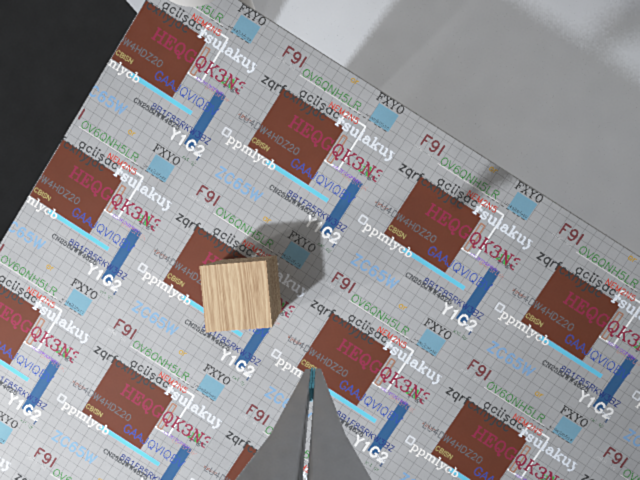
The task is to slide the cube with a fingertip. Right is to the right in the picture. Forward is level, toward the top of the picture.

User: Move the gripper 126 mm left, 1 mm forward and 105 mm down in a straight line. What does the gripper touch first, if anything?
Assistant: Nothing
